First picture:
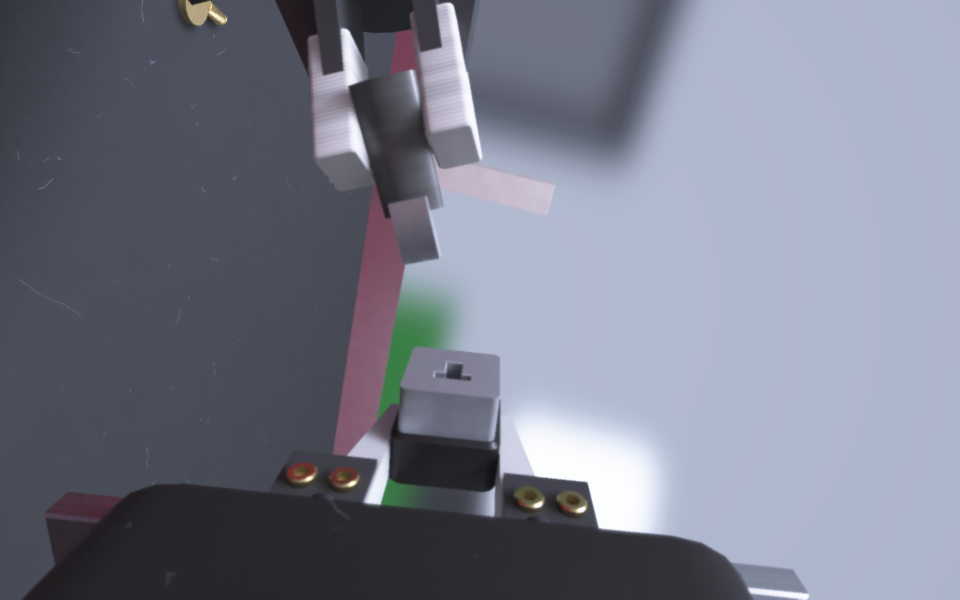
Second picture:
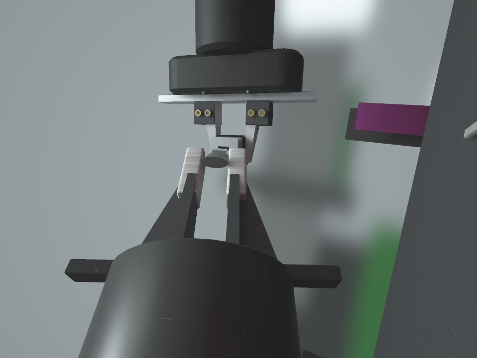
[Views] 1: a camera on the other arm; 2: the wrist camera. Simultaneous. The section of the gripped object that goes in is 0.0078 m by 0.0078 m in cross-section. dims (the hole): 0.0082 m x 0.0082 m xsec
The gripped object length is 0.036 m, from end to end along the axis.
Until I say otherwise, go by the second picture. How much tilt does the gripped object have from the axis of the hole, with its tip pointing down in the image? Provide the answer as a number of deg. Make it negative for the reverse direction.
-4.9
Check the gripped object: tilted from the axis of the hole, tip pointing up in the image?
Yes
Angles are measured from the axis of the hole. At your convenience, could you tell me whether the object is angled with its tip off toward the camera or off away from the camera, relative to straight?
Away
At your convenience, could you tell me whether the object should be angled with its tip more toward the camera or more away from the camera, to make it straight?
Toward
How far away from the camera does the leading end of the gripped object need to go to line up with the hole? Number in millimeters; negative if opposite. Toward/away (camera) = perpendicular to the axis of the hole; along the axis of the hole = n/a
8.2
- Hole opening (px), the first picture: [453, 370]
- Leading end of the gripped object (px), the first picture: [425, 257]
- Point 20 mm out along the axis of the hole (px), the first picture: [461, 288]
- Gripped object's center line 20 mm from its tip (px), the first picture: [402, 163]
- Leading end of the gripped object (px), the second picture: [220, 154]
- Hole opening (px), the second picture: [223, 152]
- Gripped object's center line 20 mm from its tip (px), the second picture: [217, 158]
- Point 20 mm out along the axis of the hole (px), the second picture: [212, 154]
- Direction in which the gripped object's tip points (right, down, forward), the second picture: [0.01, -0.20, 0.98]
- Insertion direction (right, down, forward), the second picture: [0.32, -0.16, 0.93]
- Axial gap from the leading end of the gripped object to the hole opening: 26.4 mm
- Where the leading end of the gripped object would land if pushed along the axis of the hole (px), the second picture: [234, 151]
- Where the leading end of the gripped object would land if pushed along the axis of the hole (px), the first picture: [417, 367]
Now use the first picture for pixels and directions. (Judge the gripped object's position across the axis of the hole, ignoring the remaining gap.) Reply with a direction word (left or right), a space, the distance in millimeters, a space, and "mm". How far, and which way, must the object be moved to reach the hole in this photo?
right 8.2 mm
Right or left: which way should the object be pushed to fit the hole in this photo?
It should be pushed to the right.
